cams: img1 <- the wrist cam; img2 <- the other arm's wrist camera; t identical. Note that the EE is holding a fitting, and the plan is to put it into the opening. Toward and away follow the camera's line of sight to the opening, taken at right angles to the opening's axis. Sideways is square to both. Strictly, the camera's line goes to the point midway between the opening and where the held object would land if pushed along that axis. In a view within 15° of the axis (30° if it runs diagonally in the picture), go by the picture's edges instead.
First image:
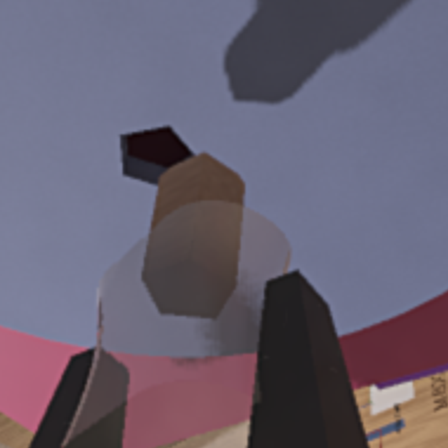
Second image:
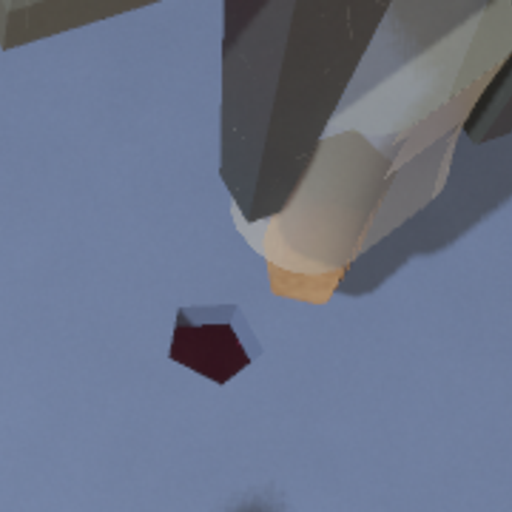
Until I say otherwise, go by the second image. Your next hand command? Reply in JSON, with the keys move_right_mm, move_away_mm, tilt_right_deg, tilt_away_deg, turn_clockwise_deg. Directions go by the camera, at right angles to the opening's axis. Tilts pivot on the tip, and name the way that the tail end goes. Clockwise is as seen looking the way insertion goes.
{"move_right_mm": -7.9, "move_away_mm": -8.0, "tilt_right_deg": 0, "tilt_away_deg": 0, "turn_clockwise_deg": 17}
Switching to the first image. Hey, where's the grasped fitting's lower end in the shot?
(203,179)
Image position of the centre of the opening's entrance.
(156,158)
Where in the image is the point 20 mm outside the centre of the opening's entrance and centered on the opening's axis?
(141,240)
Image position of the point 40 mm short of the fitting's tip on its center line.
(175,390)
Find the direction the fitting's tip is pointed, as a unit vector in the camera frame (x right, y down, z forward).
[0.08, -0.78, 0.63]
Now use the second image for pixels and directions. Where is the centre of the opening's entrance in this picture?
(214,341)
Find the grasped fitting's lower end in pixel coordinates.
(300,273)
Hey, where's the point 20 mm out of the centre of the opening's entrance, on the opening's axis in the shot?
(244,263)
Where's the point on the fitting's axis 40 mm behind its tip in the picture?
(384,85)
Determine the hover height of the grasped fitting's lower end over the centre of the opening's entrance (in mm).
11.7 mm
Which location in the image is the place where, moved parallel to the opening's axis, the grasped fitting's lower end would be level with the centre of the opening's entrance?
(281,318)
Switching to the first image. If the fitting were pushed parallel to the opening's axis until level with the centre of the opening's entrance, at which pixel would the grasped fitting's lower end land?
(209,132)
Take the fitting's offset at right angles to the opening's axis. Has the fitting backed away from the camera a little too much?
No
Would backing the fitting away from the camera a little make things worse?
No
